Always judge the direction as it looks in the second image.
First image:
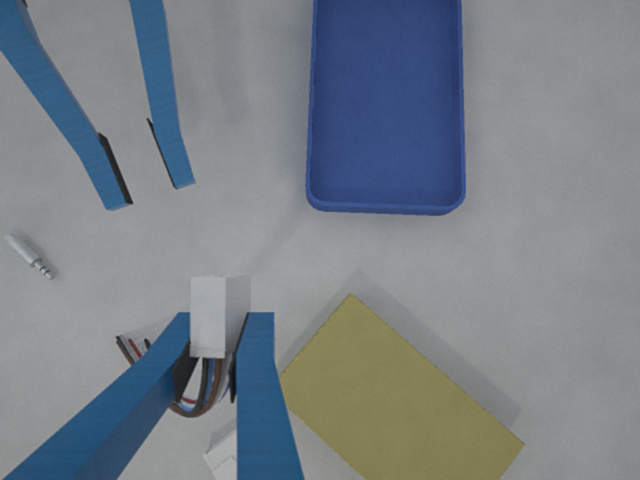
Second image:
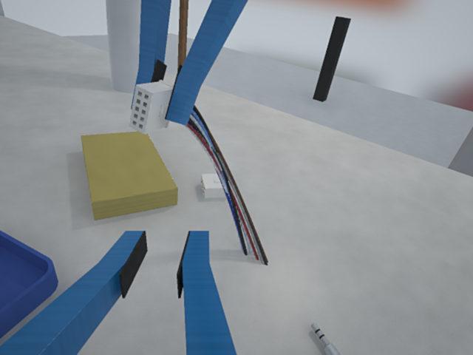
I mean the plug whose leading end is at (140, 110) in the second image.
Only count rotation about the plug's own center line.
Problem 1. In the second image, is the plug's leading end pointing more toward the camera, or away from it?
toward
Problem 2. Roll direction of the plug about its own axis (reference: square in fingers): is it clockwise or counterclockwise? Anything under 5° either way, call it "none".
clockwise
